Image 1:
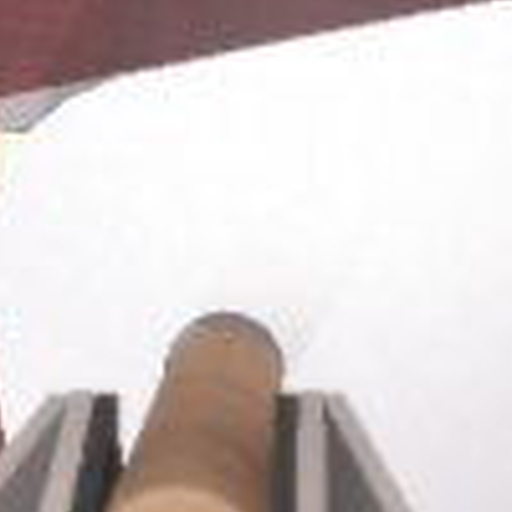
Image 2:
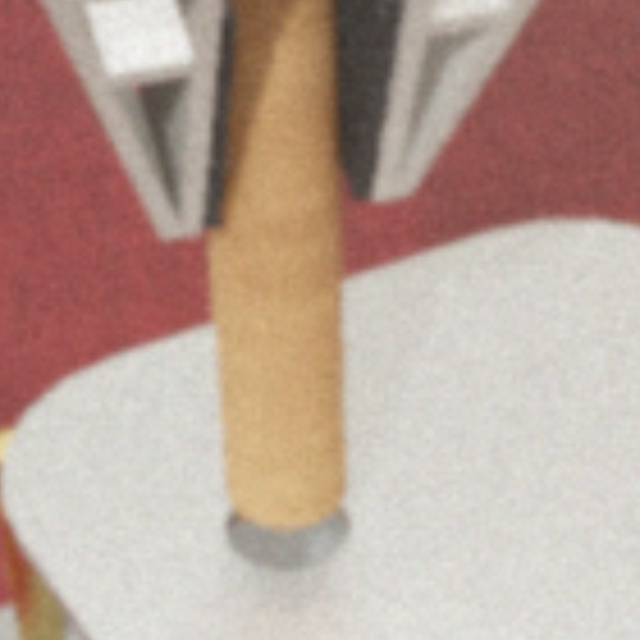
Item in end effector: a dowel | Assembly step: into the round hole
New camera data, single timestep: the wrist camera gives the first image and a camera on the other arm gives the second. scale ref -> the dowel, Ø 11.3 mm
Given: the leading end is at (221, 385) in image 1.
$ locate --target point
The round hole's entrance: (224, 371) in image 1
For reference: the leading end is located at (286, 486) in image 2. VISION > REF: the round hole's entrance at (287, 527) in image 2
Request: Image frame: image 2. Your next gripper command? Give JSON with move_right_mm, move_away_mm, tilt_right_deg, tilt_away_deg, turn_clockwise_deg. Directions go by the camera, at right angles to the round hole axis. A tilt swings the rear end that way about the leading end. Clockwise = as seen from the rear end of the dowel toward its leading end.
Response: {"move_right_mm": -0.1, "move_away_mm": 0.2, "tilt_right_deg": 0, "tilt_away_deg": 0, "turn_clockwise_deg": 0}
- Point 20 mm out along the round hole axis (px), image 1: (213, 417)
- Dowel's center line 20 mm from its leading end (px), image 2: (278, 313)
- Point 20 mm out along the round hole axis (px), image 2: (279, 359)
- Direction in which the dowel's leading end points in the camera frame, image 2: [-0.05, 0.64, 0.77]
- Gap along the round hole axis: 5.3 mm
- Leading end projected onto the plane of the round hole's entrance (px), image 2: (288, 528)
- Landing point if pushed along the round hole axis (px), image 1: (224, 374)
